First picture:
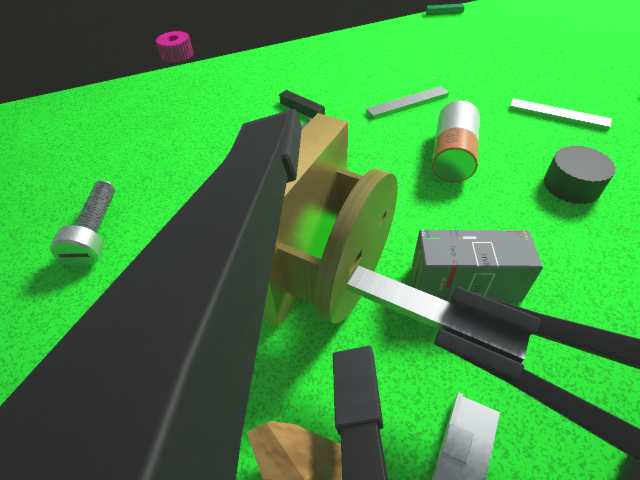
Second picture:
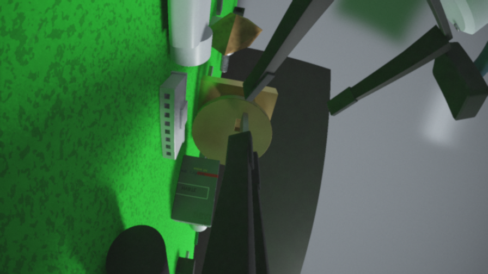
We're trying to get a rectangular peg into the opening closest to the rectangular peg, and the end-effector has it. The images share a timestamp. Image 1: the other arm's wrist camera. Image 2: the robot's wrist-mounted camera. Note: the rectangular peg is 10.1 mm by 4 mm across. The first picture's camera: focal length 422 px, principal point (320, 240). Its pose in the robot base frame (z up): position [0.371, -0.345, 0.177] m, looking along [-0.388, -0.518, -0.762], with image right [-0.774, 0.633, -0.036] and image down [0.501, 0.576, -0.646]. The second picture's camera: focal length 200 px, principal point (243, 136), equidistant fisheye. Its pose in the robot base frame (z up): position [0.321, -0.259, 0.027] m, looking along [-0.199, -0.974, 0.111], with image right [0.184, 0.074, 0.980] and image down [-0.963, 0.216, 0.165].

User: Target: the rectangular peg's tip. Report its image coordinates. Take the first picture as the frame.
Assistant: (352, 277)
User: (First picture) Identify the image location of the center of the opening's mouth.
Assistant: (355, 262)
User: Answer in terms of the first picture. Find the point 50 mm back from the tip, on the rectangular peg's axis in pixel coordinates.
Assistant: (481, 331)
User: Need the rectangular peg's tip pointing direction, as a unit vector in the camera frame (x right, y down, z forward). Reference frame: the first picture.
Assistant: [-0.88, -0.35, 0.34]
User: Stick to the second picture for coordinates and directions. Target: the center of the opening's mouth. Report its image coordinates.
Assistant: (238, 125)
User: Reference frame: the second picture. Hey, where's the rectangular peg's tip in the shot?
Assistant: (244, 118)
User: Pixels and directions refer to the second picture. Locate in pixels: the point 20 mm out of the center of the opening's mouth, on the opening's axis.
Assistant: (237, 139)
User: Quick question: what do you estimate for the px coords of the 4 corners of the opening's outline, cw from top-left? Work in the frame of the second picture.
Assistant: (236, 118), (243, 120), (240, 131), (234, 130)
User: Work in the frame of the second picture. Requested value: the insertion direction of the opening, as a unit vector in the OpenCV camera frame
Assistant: [0.00, -0.56, 0.83]
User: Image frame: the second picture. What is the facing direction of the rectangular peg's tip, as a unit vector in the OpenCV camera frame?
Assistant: [0.00, -0.56, 0.83]
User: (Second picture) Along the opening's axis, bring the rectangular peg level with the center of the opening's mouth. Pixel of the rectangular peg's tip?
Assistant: (244, 116)
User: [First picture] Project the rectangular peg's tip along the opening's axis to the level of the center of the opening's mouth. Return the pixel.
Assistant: (345, 274)
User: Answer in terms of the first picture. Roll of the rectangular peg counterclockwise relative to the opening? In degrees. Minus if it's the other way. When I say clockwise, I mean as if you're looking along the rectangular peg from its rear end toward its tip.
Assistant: -2.9
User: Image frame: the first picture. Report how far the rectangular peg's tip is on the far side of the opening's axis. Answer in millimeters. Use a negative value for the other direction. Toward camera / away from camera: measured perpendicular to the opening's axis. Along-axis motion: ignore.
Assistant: -7
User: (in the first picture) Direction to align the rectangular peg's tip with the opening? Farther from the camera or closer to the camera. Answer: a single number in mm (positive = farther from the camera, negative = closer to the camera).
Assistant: 7
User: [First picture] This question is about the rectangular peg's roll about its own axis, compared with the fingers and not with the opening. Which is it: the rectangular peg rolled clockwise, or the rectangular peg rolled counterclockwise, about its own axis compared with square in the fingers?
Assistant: clockwise
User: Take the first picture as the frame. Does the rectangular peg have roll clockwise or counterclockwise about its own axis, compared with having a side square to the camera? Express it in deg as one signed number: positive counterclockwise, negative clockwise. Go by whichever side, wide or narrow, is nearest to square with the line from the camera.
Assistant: -35.7
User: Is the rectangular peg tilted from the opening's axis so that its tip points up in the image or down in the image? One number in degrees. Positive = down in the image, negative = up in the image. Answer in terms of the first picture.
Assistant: 0.0
